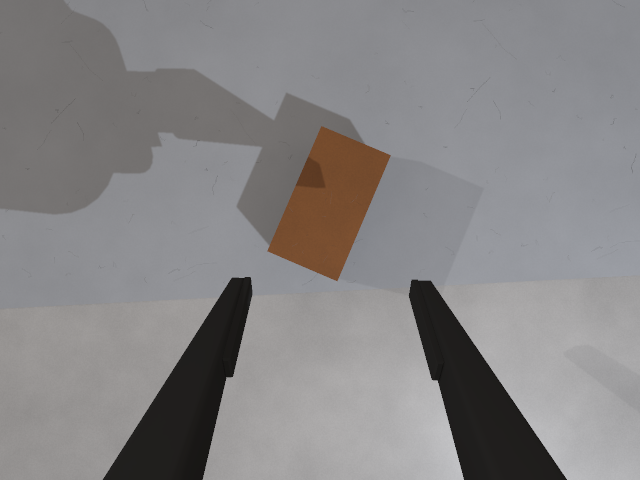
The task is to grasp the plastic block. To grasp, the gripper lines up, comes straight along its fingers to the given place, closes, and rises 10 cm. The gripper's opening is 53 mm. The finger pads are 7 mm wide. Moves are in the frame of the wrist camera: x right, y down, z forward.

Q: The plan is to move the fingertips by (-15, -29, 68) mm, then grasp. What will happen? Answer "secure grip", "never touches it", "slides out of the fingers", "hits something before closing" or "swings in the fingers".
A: hits something before closing

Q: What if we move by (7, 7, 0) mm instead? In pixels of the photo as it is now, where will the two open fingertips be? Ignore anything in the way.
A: (273, 304) and (430, 306)

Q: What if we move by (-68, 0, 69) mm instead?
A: (141, 269) and (244, 271)

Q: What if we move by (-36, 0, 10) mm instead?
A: (158, 281) and (304, 283)

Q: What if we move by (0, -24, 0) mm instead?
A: (252, 212) and (409, 214)
